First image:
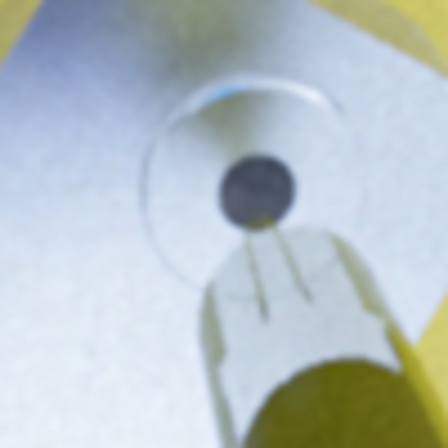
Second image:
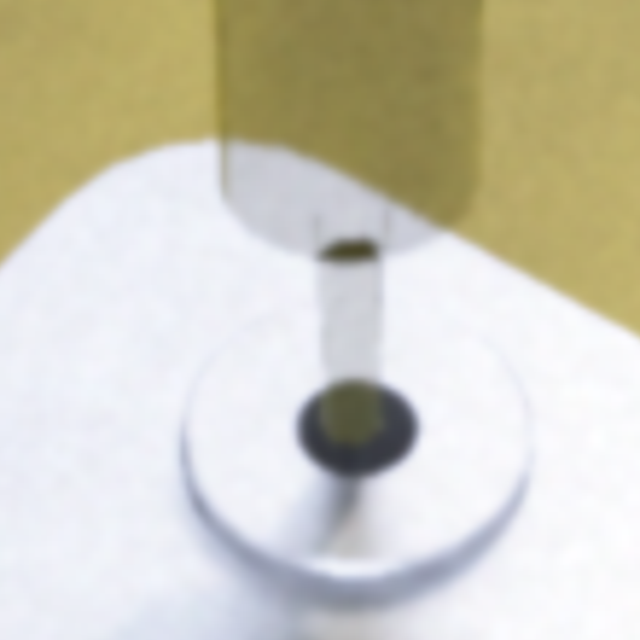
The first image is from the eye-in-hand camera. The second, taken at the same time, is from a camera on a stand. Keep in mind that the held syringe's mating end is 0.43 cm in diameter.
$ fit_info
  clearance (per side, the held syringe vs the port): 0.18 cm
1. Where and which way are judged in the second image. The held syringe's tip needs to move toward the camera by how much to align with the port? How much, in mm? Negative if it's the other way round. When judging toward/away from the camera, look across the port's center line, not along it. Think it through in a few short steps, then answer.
The second image: tip at [352, 424], port at [357, 428]
The first image: tip at [261, 236], port at [257, 193]
Let g be the gap along the axis, d the offset away from the second image's camera, and s the offset to the right in the second image
s ≈ -0.3 mm
In the second image it looks 0.2 mm out along the axis: 0.62 g + 0.78 d = 0.2
In the first image it looks 3.7 mm out along the axis: 0.44 g - 0.88 d + 0.18 s = 3.7
Solving: g = 3.5 mm, d = -2.5 mm
So: -2.5

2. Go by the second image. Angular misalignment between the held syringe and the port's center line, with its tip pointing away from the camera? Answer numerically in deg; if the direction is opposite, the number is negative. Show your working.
Tip at [352, 424]
30 mm back along its center line: [347, 45]
If it were straight, that would be at [352, 94]
The difference has a component of 51.9 px away from the camera
At about 13.01 px/mm, that's 51.9 / 13.01 = 4.0 mm
Its tail end leans asin(4.0 / 30) = 8° that way, so its tip points toward the camera
So: -8

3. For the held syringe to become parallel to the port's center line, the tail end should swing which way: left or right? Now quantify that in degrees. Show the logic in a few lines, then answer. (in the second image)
Tip at [352, 424]
30 mm back along its center line: [347, 45]
If it were straight, that would be at [352, 94]
The difference has a component of 4.2 px left
At about 17.54 px/mm, that's 4.2 / 17.54 = 0.2 mm
Its tail end leans asin(0.2 / 30) = 0° that way
So: 0 degrees
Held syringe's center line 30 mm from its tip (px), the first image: [309, 373]
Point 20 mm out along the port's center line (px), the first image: [290, 300]
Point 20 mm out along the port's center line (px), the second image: [357, 215]
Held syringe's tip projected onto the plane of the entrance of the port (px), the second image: [352, 460]
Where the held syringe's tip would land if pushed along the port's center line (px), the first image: [256, 218]

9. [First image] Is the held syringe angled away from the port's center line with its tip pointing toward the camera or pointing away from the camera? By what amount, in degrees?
Away, 8 degrees

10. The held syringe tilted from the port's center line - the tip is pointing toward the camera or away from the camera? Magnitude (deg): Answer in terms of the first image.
Away, 8 degrees

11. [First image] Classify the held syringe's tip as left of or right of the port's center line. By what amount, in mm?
Left, 0.8 mm

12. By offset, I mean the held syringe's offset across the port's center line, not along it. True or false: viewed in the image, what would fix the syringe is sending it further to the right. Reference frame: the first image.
True
